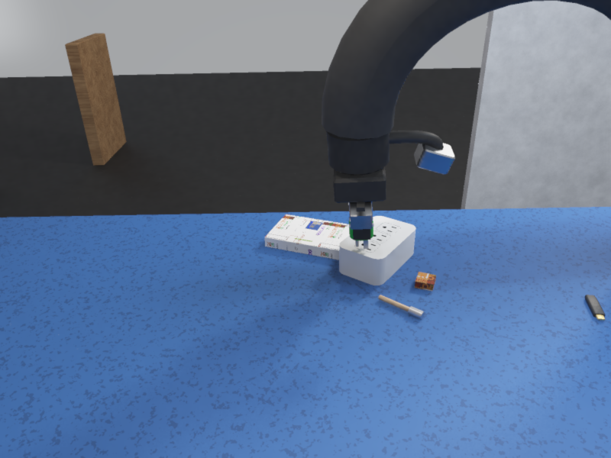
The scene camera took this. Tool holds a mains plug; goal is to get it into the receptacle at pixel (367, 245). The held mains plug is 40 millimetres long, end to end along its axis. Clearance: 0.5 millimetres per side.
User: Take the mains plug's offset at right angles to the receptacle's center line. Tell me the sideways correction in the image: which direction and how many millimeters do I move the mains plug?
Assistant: Right, 7 mm

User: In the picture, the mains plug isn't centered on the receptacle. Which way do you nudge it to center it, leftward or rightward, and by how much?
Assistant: Rightward, 7 mm

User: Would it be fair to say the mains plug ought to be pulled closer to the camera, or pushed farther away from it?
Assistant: pushed

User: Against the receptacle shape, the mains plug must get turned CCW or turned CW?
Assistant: CW

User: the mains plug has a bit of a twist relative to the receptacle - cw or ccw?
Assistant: ccw
